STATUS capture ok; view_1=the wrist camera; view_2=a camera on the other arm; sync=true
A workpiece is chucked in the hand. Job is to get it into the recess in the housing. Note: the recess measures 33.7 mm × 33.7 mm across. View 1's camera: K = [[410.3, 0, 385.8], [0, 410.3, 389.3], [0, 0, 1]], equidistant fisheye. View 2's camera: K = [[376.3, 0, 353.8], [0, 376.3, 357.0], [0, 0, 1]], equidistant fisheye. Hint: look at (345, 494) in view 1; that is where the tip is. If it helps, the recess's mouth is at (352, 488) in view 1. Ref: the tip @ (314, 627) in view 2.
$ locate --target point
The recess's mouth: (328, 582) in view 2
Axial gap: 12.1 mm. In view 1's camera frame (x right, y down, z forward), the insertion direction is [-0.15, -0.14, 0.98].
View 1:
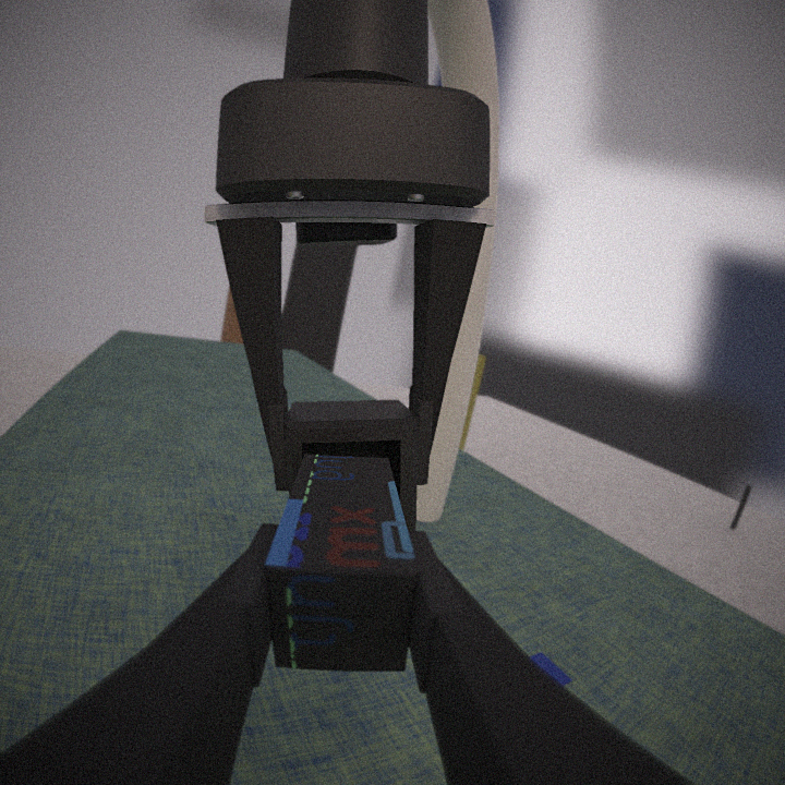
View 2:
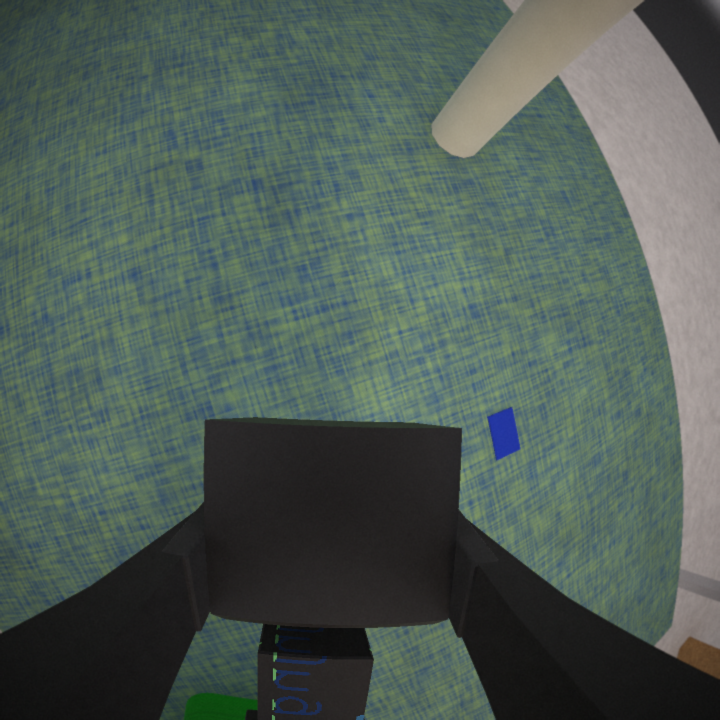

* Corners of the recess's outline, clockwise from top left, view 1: (301, 443), (400, 439), (400, 527), (307, 532)
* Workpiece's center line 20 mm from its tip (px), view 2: (310, 682)
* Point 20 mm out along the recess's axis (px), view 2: (327, 645)
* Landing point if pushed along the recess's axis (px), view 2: (314, 587)
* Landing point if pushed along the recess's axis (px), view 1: (343, 480)

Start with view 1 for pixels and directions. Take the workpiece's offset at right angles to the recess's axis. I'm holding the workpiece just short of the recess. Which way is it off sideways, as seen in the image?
Left.

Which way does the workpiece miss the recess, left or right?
left

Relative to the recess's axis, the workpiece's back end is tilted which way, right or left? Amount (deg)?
4° left

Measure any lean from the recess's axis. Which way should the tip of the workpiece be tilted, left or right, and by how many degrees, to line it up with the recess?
Left, 4 degrees

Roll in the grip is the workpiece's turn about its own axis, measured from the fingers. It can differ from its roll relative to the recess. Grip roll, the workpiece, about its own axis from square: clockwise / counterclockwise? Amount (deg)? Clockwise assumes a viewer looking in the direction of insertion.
0°

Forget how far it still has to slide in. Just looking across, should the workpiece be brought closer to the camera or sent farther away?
farther away

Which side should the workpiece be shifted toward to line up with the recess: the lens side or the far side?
the far side

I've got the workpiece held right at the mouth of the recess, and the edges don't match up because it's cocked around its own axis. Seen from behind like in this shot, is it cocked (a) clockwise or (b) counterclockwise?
a

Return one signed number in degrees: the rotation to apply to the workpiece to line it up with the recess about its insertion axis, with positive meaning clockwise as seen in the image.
-4

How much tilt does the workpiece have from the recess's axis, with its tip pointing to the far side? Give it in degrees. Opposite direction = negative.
0
